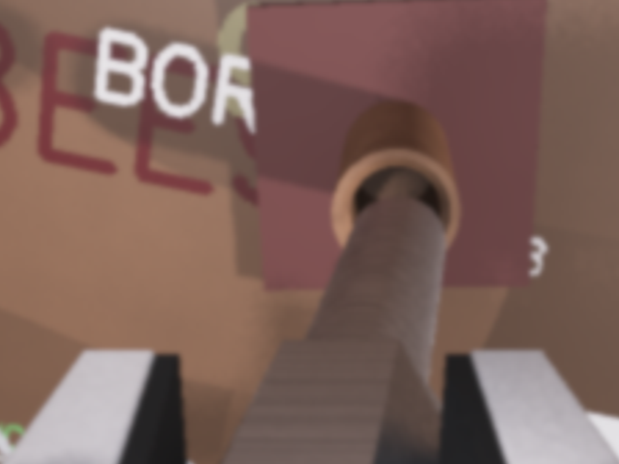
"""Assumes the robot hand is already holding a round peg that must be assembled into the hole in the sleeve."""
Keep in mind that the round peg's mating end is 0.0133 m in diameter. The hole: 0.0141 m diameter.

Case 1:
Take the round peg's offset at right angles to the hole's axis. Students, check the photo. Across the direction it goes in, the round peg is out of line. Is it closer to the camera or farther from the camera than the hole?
Closer
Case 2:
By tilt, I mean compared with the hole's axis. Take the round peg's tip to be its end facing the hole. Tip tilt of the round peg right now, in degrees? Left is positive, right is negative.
-5°
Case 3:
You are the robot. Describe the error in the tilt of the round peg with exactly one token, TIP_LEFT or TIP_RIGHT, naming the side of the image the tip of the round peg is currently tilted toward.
TIP_RIGHT
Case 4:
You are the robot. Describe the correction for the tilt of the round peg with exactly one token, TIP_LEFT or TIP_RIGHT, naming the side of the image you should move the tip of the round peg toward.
TIP_LEFT
